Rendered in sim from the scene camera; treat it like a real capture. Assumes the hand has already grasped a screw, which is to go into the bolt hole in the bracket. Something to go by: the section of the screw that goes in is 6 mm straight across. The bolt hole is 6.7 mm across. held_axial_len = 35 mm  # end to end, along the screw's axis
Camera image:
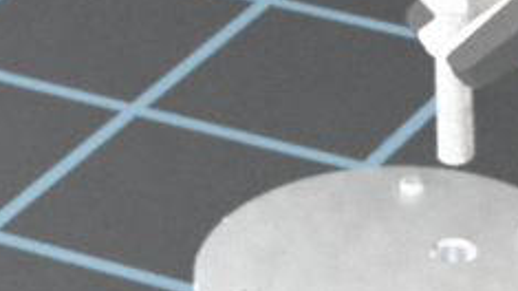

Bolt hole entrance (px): (452, 251)
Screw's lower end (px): (455, 155)
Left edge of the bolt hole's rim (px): (433, 252)
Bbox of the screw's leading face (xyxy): [438, 147, 472, 164]
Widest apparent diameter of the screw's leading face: 34 px
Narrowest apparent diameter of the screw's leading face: 17 px
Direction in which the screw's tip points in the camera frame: [0.02, 0.88, 0.48]
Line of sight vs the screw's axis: 60 degrees
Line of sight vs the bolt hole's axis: 59 degrees
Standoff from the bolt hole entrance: 17.1 mm
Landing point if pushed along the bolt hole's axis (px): (457, 242)
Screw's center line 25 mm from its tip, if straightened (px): (453, 25)
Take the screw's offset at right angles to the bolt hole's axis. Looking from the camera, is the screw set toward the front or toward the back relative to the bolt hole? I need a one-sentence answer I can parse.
It is set toward the back.
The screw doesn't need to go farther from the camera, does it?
No, it doesn't.
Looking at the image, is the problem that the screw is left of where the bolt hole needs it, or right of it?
It's right of it.
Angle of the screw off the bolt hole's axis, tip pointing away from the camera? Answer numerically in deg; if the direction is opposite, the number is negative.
0
